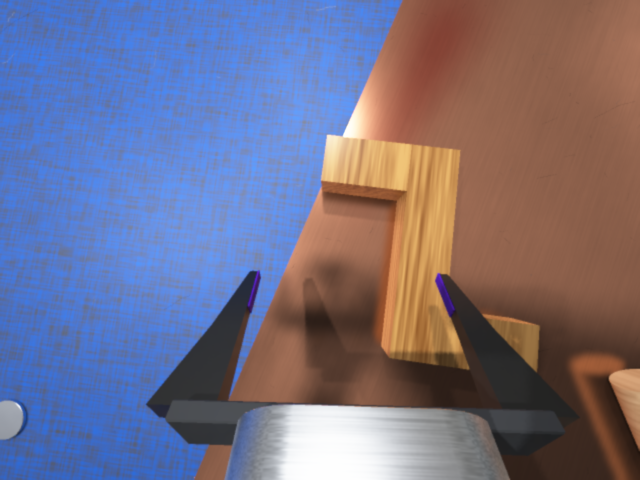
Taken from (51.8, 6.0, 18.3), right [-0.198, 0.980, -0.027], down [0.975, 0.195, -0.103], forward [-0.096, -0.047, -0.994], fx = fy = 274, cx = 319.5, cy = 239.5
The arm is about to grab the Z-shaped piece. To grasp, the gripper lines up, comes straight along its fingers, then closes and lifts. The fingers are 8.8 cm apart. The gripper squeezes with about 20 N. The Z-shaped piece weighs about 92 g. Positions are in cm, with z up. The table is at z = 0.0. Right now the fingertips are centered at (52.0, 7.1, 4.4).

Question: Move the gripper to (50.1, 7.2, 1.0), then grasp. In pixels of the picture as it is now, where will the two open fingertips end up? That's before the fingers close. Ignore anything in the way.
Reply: (282, 244) and (422, 246)

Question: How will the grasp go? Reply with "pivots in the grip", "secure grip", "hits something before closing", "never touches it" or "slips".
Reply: hits something before closing

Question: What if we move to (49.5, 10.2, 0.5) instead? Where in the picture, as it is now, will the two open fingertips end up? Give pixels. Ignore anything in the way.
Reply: (330, 245) and (467, 247)

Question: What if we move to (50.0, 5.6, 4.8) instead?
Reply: (238, 229) and (415, 232)

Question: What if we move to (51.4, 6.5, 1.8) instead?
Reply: (264, 262) and (410, 264)

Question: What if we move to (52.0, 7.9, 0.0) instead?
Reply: (288, 275) and (422, 277)

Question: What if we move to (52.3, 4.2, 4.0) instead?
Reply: (208, 269) and (375, 272)

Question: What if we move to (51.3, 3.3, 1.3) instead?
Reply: (216, 251) and (356, 253)

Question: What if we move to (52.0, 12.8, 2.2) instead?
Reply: (365, 292) and (520, 295)
